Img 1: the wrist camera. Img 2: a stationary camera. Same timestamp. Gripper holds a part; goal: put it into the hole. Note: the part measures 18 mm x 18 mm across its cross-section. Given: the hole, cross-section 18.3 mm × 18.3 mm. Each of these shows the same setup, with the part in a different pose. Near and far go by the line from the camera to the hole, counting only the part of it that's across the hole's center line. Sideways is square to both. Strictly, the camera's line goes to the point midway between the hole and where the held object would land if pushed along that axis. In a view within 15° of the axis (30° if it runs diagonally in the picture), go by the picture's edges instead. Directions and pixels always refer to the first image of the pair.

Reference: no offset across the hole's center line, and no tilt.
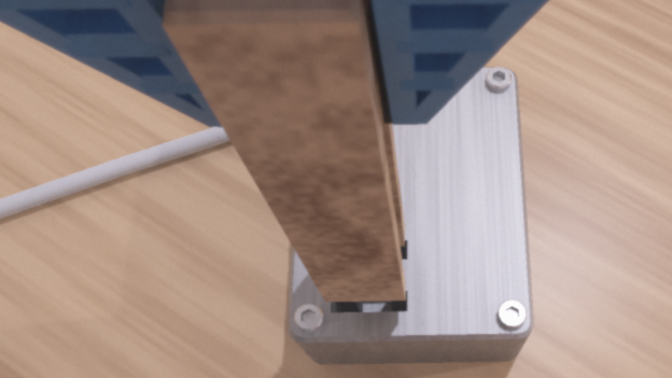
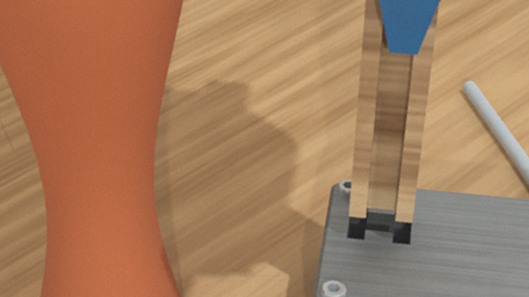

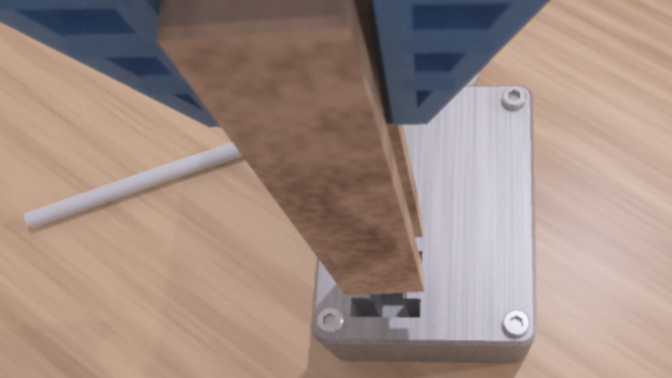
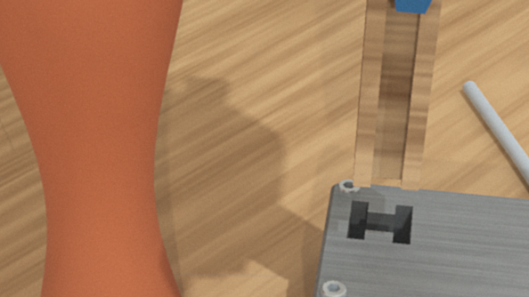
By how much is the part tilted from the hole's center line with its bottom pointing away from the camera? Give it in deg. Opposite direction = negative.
-0.2
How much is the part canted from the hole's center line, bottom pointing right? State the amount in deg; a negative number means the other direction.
+0.4
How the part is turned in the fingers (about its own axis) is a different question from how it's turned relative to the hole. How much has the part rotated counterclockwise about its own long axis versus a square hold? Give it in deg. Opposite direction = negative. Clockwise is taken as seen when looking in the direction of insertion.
+0.5
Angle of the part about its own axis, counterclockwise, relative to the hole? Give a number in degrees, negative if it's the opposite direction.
+3.0
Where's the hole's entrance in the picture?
[386, 283]
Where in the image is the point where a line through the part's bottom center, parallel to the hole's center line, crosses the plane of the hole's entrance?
[395, 283]
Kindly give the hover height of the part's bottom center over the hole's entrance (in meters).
0.0200

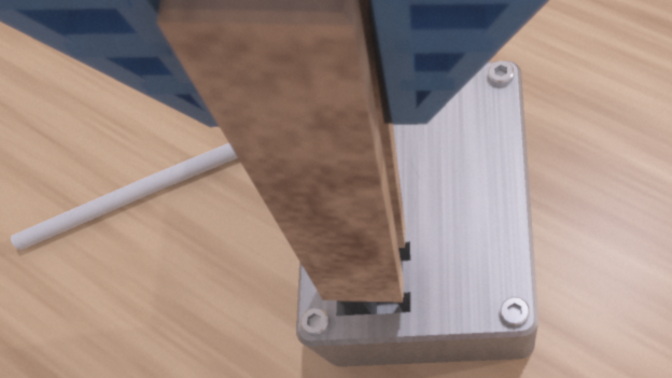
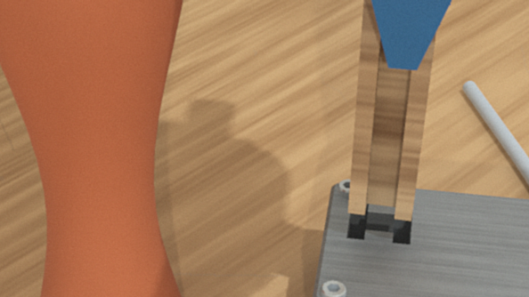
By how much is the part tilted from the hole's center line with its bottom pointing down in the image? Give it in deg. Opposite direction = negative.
+0.3
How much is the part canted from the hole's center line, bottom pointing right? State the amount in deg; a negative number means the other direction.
-6.9
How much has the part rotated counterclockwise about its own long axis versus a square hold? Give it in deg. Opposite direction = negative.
-2.2
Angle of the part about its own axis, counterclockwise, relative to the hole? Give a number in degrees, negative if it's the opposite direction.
-2.2
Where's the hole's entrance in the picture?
[373, 278]
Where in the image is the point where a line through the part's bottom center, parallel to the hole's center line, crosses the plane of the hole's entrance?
[374, 278]
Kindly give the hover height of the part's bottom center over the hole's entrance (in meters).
0.0093
